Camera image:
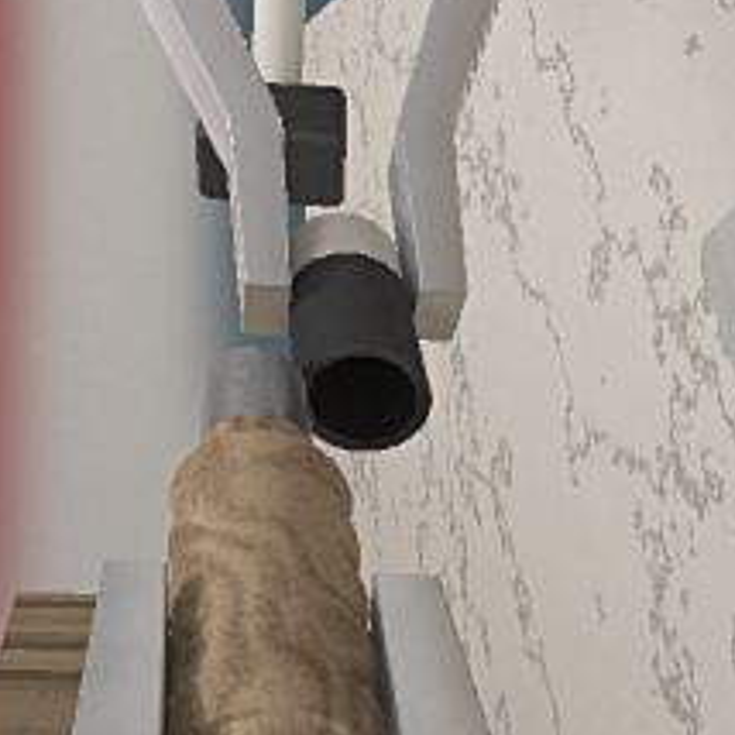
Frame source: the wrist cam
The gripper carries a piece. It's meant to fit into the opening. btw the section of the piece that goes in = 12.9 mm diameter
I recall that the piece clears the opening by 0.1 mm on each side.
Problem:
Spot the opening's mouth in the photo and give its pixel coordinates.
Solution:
(363, 401)

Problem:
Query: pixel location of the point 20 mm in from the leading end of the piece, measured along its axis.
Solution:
(261, 517)

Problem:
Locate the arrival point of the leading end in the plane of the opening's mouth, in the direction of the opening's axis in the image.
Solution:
(252, 385)

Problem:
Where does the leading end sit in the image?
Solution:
(252, 387)

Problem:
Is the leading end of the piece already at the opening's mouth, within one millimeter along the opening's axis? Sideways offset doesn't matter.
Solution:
Yes

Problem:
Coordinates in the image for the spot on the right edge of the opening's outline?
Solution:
(418, 399)

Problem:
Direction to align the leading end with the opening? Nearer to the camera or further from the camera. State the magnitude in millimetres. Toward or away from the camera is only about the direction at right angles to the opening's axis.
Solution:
3.2 mm further

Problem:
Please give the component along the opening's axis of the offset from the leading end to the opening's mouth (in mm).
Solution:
0.3

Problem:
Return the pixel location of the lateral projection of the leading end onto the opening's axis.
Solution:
(363, 403)
